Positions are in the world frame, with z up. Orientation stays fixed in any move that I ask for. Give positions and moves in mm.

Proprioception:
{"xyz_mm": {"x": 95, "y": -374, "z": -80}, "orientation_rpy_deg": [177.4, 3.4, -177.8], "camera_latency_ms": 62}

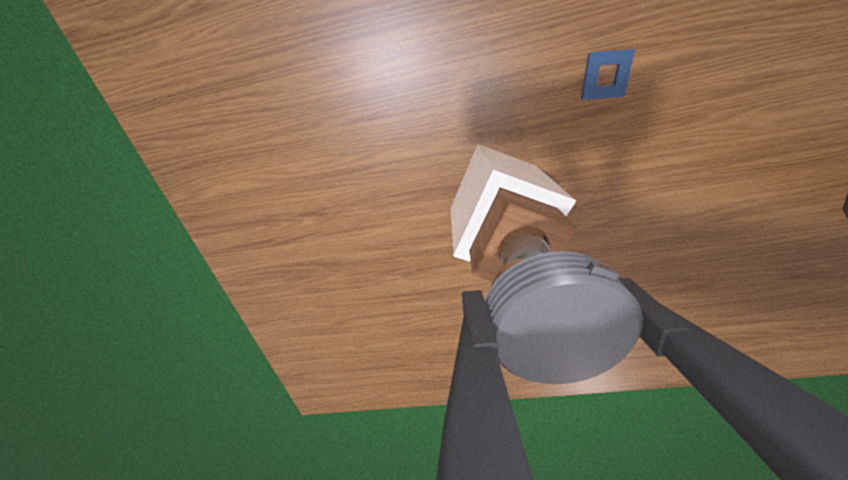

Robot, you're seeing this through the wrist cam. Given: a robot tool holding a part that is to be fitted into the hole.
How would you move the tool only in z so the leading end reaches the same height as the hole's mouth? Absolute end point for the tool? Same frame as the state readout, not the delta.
{"x": 95, "y": -374, "z": -83}

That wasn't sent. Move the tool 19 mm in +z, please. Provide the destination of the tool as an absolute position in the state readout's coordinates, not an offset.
{"x": 95, "y": -374, "z": -61}

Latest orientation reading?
[177.4, 3.4, -177.8]
